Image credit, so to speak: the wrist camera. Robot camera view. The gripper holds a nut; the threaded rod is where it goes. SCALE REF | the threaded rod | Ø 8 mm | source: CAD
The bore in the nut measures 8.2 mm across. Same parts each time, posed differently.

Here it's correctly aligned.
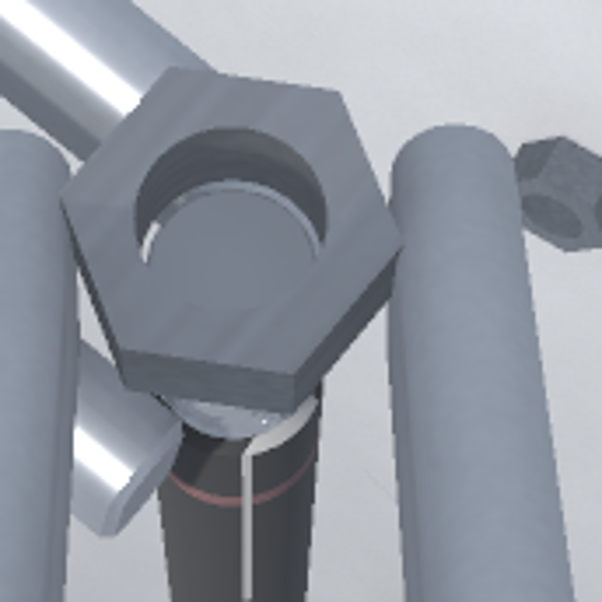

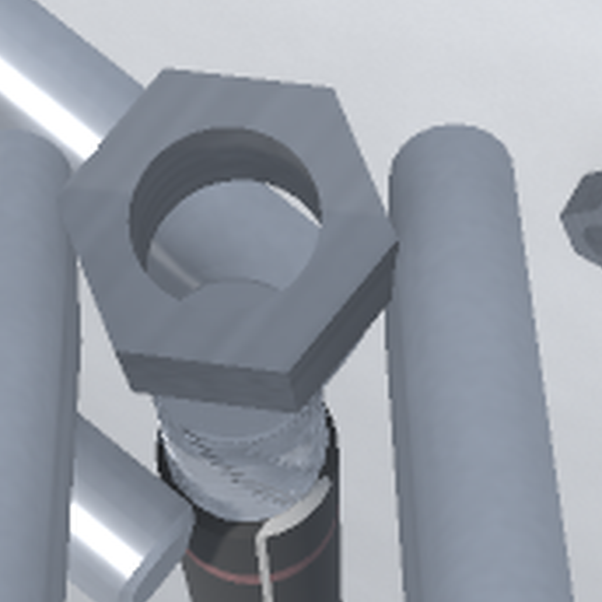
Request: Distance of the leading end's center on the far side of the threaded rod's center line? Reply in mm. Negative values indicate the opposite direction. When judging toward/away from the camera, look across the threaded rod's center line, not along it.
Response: +3.9
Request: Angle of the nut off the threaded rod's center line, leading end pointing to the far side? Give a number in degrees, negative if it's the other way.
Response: -0.4
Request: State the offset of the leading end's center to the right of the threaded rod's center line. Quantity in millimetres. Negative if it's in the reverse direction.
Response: +0.7
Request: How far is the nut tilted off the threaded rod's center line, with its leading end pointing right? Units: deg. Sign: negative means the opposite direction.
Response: +2.8
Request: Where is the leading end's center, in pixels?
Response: (238,267)
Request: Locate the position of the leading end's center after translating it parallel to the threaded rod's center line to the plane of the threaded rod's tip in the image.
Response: (239,273)
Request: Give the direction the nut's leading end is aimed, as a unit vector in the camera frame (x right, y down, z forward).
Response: [0.10, 0.29, 0.95]

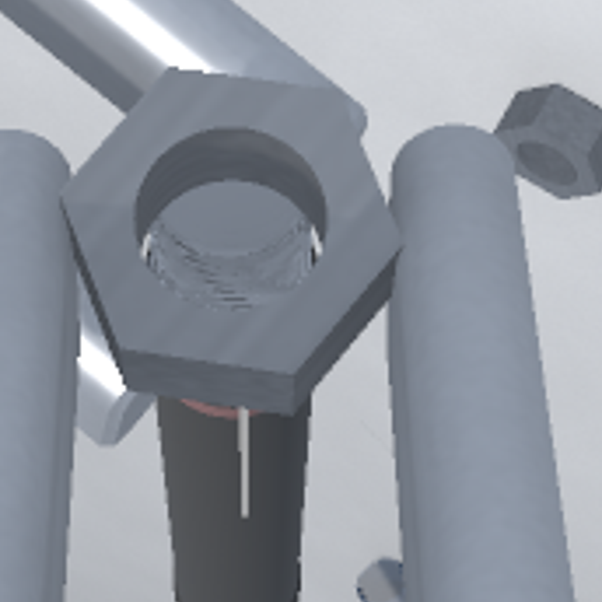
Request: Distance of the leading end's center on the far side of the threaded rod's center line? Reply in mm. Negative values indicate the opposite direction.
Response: -5.0
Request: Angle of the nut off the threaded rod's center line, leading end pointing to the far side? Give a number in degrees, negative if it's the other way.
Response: -0.5
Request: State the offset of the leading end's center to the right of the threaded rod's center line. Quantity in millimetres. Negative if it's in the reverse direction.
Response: 0.0
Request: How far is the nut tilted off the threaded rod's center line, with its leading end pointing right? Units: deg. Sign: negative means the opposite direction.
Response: +0.1
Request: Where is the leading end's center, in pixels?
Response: (231,267)
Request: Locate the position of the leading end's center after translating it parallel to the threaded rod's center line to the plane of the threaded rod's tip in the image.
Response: (231,279)
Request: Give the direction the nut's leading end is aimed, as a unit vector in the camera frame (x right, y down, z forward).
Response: [0.02, 0.29, 0.96]

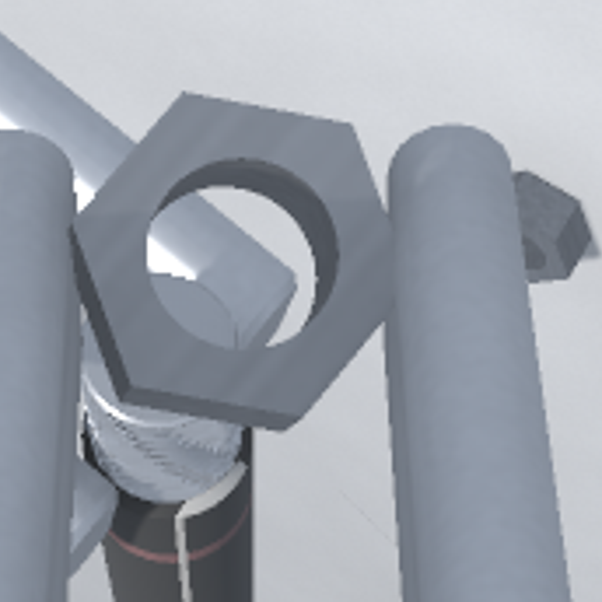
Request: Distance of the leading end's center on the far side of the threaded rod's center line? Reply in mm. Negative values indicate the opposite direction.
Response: +0.3
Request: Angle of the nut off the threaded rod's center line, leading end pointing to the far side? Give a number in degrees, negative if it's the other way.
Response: +9.5
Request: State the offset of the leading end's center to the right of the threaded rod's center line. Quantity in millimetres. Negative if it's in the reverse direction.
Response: +3.2
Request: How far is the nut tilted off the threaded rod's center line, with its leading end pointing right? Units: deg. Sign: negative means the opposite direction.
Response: -6.5
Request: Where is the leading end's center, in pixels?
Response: (224,277)
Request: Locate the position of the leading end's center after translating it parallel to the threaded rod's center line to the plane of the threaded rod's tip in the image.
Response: (226,337)
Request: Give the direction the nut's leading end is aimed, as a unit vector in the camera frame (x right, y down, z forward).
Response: [-0.10, 0.14, 0.99]

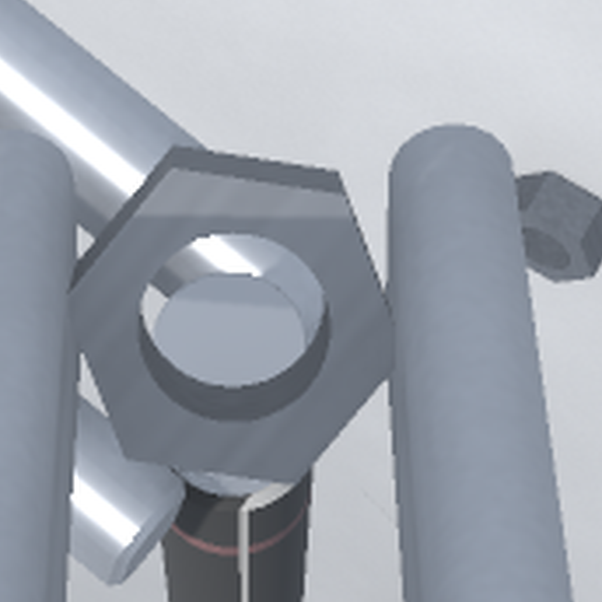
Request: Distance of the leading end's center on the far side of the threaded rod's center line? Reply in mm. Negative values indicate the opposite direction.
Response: -1.3
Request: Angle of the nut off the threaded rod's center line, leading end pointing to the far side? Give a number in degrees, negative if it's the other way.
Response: +28.9
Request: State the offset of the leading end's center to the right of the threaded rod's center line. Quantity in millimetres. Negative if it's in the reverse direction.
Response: +0.2
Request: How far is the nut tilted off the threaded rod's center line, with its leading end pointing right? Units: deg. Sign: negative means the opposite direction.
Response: -0.3
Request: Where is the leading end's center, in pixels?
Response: (232,297)
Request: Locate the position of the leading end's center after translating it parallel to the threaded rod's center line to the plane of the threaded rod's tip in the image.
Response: (234,370)
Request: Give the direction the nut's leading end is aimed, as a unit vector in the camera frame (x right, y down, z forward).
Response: [0.00, -0.20, 0.98]

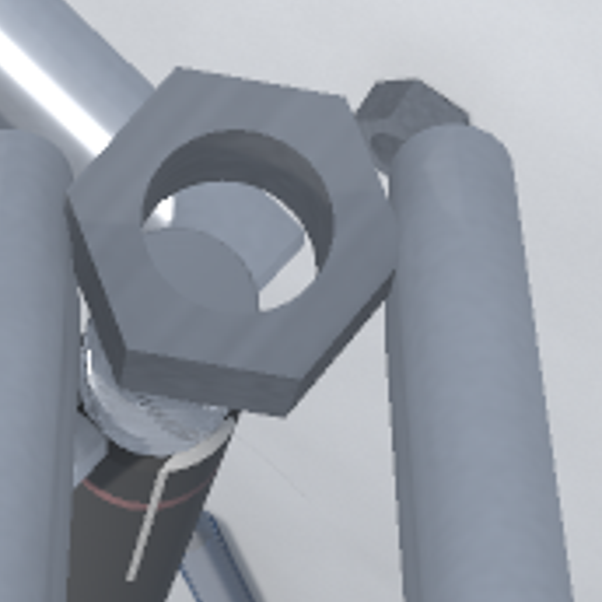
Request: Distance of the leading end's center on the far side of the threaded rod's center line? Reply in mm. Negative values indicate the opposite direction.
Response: +1.3
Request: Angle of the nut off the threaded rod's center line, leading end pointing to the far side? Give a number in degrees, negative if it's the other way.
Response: -2.2
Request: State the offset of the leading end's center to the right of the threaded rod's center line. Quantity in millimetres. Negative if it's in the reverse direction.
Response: +1.6
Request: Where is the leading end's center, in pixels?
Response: (224,268)
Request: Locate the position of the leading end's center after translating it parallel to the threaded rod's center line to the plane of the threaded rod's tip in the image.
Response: (217,290)
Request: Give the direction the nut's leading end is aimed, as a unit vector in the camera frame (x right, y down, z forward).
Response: [-0.07, 0.28, 0.96]

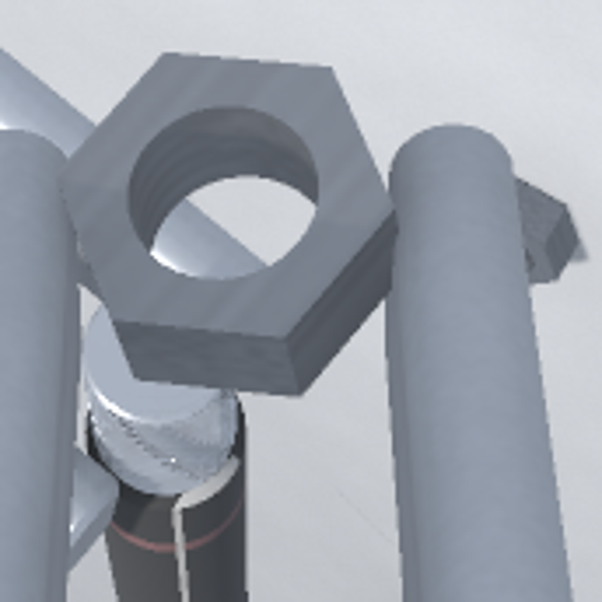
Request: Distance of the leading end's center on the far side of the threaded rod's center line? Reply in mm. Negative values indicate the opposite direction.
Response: -1.9
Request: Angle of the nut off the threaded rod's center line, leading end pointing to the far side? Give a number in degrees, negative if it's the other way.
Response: -7.5
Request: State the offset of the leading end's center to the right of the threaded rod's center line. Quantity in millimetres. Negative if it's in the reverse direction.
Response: +4.3
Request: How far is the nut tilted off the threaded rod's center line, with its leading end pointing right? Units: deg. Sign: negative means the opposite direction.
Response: +6.2
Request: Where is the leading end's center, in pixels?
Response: (241,259)
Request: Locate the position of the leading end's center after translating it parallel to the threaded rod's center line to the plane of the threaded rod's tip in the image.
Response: (243,382)
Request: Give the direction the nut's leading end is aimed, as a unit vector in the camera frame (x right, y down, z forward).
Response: [0.14, 0.41, 0.90]

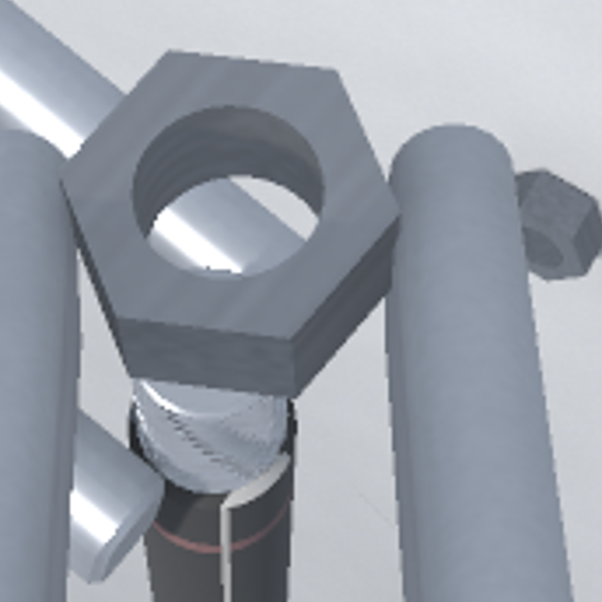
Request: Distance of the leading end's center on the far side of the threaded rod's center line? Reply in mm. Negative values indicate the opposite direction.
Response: +0.1
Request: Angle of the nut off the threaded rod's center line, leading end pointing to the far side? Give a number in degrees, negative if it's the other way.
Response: -7.2
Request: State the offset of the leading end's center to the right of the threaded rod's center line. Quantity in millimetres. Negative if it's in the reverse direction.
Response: +1.4
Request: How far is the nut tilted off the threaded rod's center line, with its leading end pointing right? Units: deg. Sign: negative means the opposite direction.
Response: +2.5
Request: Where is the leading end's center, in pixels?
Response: (236,259)
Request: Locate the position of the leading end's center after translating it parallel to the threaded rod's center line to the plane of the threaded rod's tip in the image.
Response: (237,338)
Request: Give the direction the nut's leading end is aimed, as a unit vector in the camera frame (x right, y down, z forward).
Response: [0.07, 0.41, 0.91]
